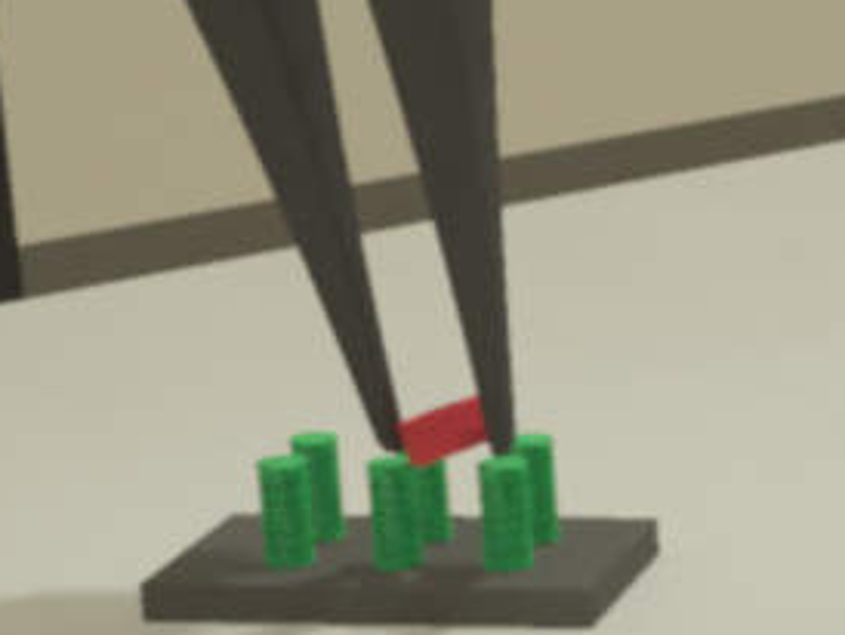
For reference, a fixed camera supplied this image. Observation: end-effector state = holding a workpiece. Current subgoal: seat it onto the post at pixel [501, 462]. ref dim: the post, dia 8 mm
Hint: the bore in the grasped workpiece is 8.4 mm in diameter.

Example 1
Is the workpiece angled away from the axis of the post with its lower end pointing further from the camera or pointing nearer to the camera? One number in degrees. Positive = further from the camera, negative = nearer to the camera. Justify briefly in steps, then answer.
If it were straight, the workpiece would be seen about 77° from end-on
It's seen about 87° from end-on
Its back end leans 87 - 77 = 10° further from the camera, so its lower end points nearer to the camera
Final answer: -10
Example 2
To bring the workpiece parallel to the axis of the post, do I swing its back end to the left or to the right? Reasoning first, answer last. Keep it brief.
Lower end at (455, 451)
10 mm back along its center line: (431, 389)
If it were straight, that would be at (450, 386)
The difference has a component of 18.4 px to the left
At about 6.73 px/mm, that's 18.4 / 6.73 = 2.7 mm
Its back end leans asin(2.7 / 10) = 16° that way, so its lower end points to the right
Final answer: right
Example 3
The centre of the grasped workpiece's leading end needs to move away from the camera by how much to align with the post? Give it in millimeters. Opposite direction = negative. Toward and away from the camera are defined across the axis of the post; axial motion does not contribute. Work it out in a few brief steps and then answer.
Lower end at (455, 451), post at (501, 462)
Gap along the axis ≈ 2.3 mm
Pushed straight on, it lands at (456, 466)
Its miss has a component of 1.7 px nearer to the camera
Scale that way ≈ 1.56 px/mm
Offset = 1.7 / 1.56 = 1.1 mm
Final answer: 1.1
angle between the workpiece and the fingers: 28 deg
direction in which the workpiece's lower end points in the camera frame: [0.32, 0.93, 0.18]
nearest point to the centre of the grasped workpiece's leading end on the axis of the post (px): (500, 447)
